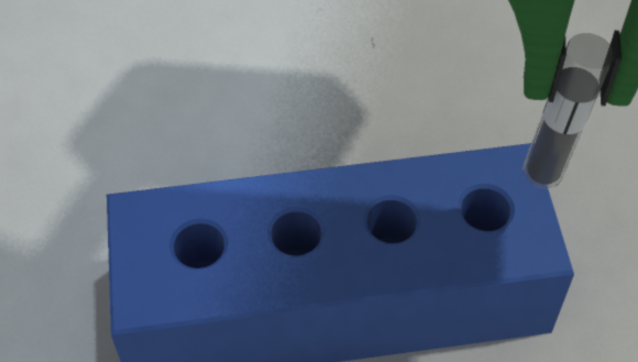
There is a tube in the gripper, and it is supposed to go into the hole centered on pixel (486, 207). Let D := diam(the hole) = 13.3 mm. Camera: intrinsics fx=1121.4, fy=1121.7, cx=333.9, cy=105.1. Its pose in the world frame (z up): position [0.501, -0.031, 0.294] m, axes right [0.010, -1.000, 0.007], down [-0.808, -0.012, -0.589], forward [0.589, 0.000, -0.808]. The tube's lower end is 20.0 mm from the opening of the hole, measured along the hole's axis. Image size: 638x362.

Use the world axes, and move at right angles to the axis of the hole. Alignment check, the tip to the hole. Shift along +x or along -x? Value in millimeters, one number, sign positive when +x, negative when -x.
+1.7
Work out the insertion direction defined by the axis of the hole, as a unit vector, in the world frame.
[0.00, 0.00, -1.00]
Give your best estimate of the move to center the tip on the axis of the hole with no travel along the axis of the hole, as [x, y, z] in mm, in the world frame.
[1.7, 11.7, 0.0]
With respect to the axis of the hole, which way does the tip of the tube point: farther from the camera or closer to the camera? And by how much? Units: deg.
2° closer
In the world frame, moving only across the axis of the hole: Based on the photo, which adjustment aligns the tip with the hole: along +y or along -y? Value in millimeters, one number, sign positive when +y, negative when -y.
+11.7
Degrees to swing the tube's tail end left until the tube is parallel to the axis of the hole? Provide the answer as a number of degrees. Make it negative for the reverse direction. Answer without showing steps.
+3
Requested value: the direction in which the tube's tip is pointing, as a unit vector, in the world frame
[-0.02, 0.06, -1.00]
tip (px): [542, 173]
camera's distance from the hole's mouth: 30.4 cm
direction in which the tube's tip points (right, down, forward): [-0.07, 0.61, 0.79]
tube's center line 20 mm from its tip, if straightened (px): [555, 127]
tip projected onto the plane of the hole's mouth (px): [530, 213]
